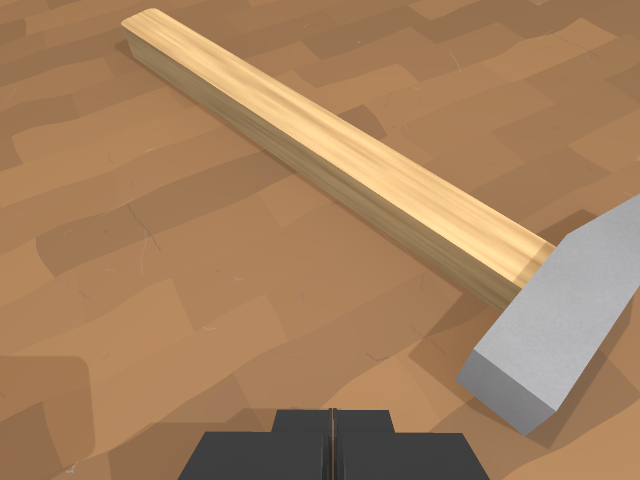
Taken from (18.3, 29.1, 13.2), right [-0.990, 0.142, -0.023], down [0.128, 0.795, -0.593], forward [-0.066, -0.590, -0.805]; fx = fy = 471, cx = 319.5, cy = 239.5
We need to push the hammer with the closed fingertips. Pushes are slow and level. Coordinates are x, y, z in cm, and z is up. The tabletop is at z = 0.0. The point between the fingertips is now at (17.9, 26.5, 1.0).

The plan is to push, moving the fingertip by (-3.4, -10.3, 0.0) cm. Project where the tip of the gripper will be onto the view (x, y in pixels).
(378, 146)

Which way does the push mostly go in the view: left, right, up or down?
up

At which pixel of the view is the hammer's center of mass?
(513, 273)

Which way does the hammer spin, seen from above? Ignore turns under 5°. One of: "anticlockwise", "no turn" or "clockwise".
clockwise

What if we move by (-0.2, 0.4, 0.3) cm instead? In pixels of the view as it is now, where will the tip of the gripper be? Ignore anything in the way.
(342, 465)
